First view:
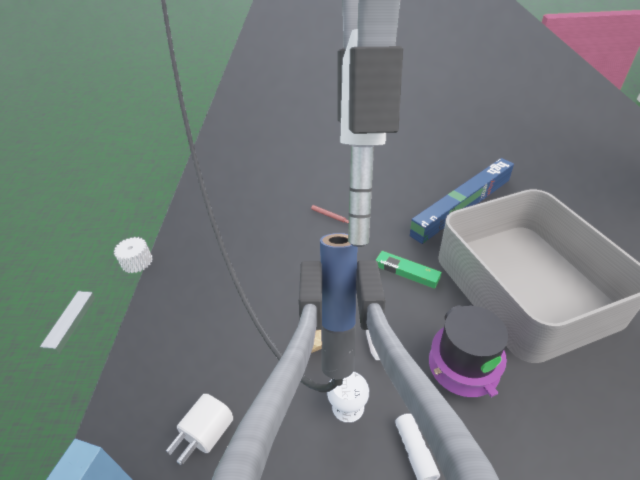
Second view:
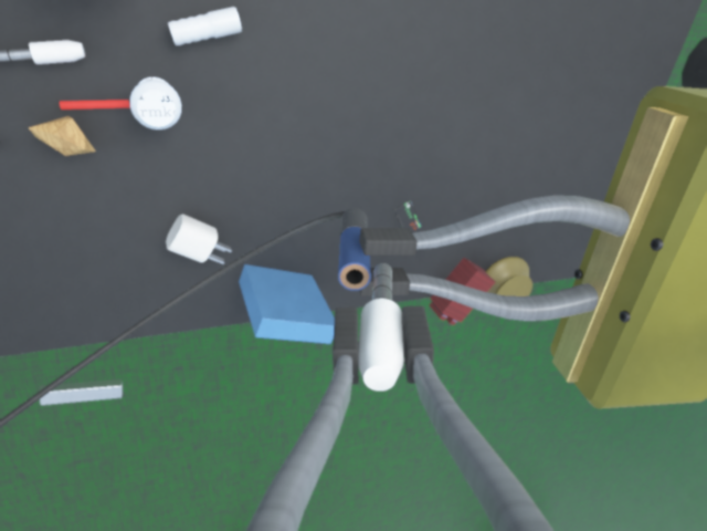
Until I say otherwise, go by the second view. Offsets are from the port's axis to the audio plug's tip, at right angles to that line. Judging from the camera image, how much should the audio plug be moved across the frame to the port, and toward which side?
10.5 mm toward the left
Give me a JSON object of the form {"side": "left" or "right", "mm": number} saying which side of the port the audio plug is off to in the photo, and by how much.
{"side": "right", "mm": 10.5}
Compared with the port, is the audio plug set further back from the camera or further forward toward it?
Further forward
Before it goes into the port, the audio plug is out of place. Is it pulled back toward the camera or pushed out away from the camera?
Pulled back
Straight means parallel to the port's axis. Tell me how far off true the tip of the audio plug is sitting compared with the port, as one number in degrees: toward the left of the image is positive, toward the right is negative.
-4°
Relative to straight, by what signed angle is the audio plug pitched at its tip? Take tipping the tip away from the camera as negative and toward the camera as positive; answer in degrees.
-2°
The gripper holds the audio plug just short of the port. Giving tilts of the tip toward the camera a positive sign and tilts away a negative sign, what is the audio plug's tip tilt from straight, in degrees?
-2°
